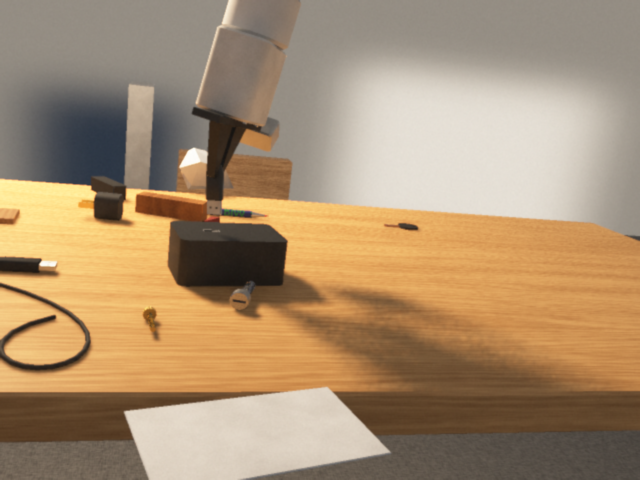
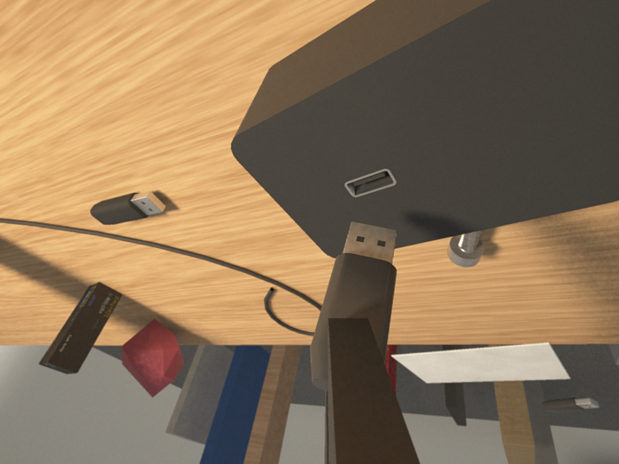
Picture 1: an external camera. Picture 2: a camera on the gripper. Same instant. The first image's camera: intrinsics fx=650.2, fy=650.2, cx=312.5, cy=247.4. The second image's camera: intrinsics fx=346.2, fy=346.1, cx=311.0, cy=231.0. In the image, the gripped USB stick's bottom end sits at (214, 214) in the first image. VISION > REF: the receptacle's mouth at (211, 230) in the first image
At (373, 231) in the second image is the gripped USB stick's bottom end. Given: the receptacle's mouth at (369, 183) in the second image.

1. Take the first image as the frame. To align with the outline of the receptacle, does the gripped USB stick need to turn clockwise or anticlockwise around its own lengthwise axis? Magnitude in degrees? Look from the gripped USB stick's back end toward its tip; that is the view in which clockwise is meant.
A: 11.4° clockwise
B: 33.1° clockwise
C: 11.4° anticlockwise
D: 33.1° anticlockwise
D
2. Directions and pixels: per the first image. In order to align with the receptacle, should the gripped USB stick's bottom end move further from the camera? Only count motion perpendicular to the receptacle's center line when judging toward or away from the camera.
yes
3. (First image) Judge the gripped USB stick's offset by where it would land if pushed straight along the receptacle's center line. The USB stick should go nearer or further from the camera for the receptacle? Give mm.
Further, 3.0 mm.
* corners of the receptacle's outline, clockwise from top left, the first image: (203, 229), (218, 230), (219, 231), (204, 231)
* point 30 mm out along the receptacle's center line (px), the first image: (214, 196)
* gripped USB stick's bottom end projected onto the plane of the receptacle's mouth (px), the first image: (212, 231)
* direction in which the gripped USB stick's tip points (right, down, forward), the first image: [-0.04, 0.98, 0.18]
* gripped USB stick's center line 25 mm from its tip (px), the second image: (355, 313)
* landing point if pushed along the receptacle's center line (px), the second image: (376, 190)
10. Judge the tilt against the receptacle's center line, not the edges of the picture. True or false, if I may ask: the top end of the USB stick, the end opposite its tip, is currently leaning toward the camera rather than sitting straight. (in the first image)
False
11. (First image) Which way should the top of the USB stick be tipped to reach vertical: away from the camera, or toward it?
toward
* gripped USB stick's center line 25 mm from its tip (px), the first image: (214, 184)
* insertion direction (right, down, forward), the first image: [-0.12, 0.96, 0.26]
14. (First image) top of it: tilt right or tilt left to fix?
right
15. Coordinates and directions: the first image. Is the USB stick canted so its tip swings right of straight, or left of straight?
Right
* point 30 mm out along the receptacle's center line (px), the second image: (360, 271)
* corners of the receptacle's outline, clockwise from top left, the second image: (346, 184), (386, 170), (394, 183), (354, 195)
